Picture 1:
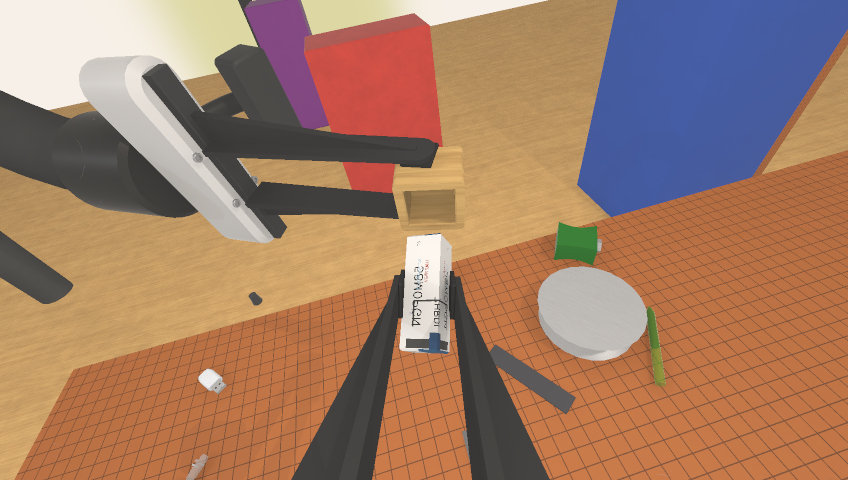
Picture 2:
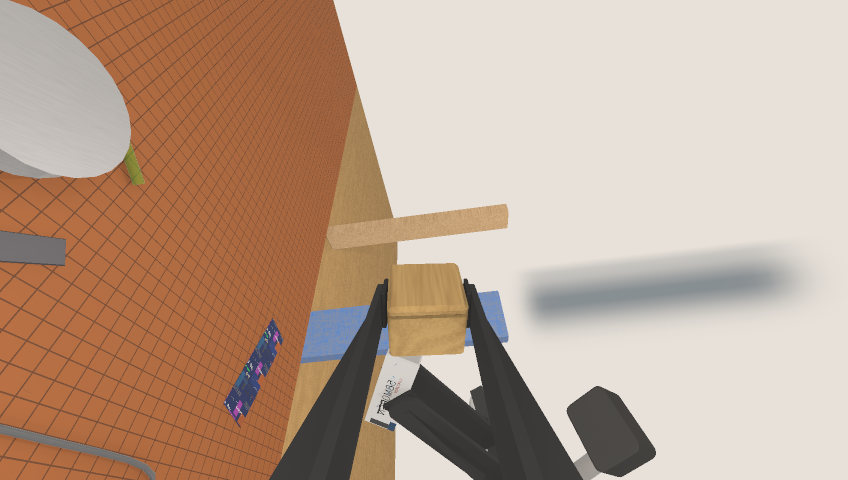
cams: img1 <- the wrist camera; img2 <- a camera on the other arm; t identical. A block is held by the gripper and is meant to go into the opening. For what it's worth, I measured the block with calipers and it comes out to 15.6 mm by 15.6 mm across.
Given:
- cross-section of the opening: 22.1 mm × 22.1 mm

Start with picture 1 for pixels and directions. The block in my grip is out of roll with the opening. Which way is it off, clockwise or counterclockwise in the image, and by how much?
Counterclockwise, by 15°.
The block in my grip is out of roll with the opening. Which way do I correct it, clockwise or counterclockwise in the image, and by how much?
Clockwise, by 15°.
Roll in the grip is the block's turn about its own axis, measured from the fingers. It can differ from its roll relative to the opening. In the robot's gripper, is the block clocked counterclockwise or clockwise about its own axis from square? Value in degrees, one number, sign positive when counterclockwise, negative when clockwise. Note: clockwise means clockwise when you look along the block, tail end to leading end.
21
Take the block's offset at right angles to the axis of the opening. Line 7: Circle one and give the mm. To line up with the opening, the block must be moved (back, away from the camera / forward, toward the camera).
Forward, toward the camera, 8 mm
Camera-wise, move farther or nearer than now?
Nearer
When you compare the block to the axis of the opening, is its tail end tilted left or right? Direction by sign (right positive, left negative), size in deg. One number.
-1
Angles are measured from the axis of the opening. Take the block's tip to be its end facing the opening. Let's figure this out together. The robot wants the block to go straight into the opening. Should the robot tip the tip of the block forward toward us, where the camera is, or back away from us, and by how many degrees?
Back away from us, 16 degrees.
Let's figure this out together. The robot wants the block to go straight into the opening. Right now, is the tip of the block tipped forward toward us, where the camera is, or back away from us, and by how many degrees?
Forward toward us, 16 degrees.
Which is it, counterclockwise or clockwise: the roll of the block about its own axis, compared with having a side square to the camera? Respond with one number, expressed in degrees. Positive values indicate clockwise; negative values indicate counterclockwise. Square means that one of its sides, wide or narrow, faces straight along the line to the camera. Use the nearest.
-21
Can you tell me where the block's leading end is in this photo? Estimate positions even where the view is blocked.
(430, 240)
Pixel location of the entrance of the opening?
(430, 208)
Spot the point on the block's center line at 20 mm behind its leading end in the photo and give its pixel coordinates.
(428, 283)
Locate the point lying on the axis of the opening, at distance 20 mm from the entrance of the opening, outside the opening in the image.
(429, 244)
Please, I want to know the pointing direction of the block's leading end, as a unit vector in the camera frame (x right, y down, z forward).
[0.05, -0.94, 0.34]
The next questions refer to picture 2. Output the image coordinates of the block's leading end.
(407, 347)
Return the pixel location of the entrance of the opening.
(425, 327)
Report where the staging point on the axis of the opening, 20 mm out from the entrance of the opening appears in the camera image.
(424, 358)
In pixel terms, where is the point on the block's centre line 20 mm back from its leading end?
(396, 377)
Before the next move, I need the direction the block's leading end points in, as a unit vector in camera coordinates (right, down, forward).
[0.28, -0.85, -0.44]
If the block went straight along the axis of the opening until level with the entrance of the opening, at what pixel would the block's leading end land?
(406, 329)
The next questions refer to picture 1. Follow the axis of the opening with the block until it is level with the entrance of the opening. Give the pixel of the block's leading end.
(430, 220)
